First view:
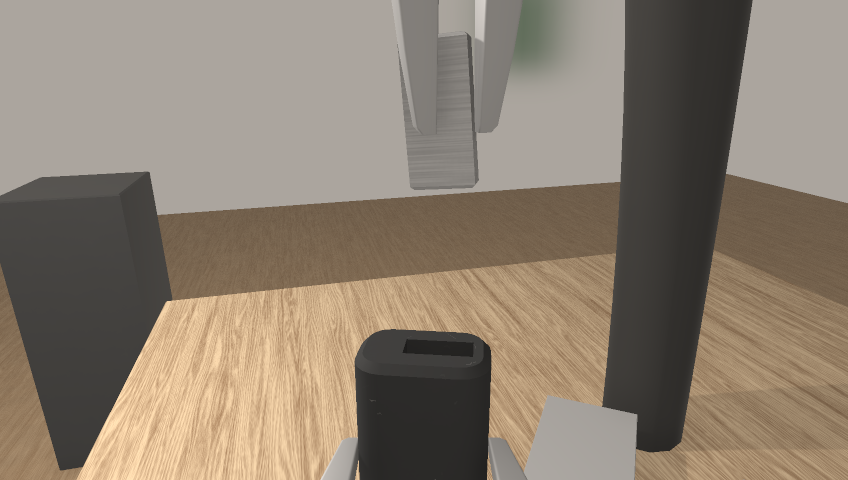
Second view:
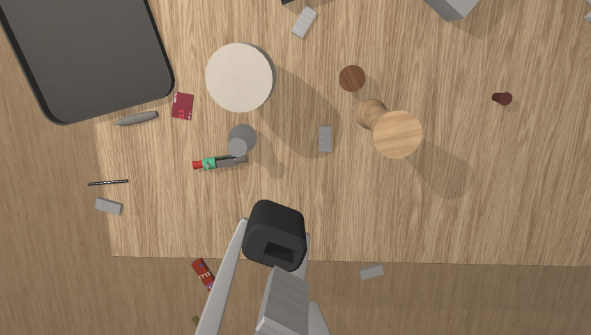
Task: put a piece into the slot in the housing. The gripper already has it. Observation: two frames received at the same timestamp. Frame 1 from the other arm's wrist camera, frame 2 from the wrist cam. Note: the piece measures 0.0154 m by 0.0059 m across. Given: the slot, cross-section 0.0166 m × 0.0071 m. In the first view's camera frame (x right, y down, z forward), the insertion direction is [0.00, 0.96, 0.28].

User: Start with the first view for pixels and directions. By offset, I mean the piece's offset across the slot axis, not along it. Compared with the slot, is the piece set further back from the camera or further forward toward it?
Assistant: Further back

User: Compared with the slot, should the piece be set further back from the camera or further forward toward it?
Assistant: Further forward

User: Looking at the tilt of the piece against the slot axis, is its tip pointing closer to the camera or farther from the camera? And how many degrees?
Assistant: closer, 1°

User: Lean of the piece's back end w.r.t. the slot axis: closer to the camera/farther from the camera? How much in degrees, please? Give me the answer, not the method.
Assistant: farther, 1°

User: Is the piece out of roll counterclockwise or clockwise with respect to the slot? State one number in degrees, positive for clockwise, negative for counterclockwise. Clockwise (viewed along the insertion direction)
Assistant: +7

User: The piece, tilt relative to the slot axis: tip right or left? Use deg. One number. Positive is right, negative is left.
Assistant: +5

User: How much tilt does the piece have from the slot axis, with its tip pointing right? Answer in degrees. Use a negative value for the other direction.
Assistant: +5

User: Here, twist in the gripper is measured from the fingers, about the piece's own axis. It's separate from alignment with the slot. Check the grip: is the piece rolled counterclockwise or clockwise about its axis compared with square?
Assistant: clockwise
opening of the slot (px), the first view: [438, 347]
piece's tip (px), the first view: [444, 187]
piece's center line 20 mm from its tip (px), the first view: [438, 100]
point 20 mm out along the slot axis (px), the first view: [439, 269]
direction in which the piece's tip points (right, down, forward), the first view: [0.08, 0.96, 0.27]
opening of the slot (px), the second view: [280, 252]
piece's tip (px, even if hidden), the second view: [288, 278]
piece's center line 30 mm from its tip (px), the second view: [282, 327]
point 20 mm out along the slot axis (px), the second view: [280, 274]
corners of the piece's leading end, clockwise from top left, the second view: [276, 266], [306, 282], [300, 290], [271, 274]
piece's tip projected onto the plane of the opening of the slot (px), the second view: [288, 237]
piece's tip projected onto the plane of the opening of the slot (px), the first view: [443, 330]

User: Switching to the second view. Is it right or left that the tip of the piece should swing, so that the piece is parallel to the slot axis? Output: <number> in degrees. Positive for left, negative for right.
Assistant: +4

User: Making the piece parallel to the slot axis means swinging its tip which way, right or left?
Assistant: left

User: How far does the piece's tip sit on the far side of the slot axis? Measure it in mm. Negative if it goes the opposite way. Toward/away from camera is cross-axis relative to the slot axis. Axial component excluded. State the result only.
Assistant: -8.7

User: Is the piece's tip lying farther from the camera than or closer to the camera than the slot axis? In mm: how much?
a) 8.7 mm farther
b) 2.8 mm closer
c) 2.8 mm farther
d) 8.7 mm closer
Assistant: d
